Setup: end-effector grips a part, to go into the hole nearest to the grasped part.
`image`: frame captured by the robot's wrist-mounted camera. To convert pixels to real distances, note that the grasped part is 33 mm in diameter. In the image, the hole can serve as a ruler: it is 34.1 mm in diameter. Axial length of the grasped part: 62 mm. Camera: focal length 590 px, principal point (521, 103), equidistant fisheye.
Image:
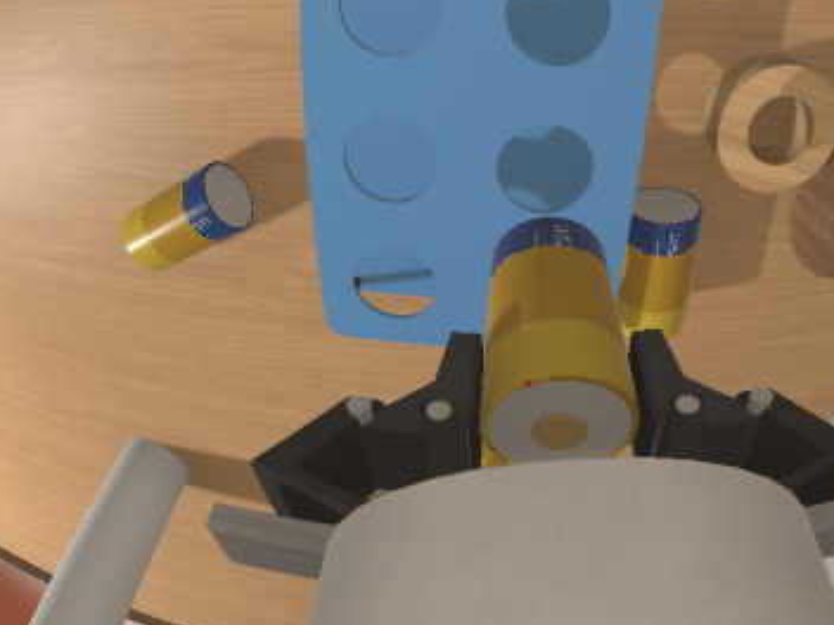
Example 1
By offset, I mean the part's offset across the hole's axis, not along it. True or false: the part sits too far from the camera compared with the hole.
True
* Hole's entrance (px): (545, 170)
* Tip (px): (548, 265)
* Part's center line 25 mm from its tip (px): (552, 320)
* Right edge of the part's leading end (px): (605, 260)
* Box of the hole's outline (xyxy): [496, 124, 594, 213]
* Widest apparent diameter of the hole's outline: 98 px
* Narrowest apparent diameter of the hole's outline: 88 px
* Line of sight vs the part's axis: 35°
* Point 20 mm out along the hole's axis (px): (548, 197)
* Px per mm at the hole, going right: 2.9
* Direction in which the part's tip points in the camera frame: [0.00, -0.33, 0.94]
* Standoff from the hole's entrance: 43 mm
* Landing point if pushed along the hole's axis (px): (543, 195)
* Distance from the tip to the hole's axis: 10 mm
